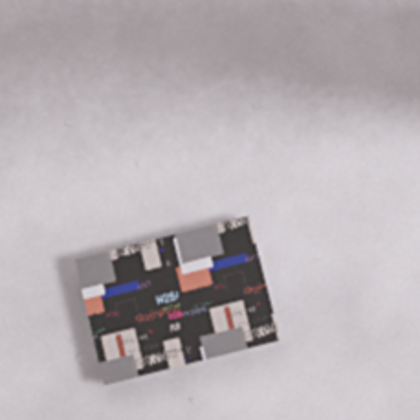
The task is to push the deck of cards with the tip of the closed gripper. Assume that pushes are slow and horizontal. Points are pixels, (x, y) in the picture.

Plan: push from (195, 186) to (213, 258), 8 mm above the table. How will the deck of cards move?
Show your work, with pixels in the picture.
In the picture, it goes mostly down.
The center of mass is at (178, 300).
The push's line passes right of the center of mass.
Pushing down, right of the center of mass, turns it clockwise.
Answer: It slides, and turns clockwise by about 15° (seen from above).
